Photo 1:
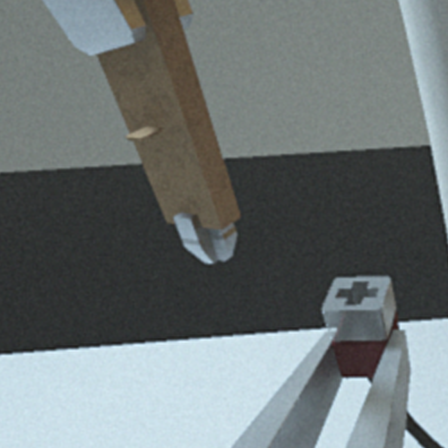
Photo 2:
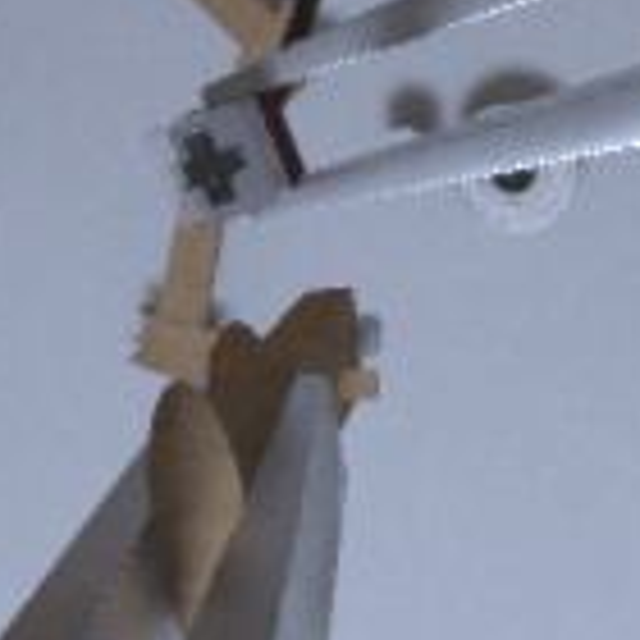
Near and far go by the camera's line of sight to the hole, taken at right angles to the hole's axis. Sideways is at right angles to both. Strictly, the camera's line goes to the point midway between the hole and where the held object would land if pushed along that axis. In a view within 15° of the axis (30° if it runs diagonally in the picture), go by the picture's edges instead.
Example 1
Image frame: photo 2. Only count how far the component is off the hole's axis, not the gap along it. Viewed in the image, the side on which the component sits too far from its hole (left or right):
Right
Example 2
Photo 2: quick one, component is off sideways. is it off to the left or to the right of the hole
to the right
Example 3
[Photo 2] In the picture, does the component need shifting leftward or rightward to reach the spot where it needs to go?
It needs shifting leftward.
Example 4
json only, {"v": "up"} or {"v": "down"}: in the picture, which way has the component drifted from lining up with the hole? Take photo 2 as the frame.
{"v": "down"}
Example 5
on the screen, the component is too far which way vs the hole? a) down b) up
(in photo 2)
a
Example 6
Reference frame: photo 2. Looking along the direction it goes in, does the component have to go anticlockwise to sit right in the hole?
Yes
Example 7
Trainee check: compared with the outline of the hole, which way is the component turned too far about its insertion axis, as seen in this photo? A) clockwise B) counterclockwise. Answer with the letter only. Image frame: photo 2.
A
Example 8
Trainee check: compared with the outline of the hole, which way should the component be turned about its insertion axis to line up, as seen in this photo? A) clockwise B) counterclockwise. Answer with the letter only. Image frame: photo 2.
B
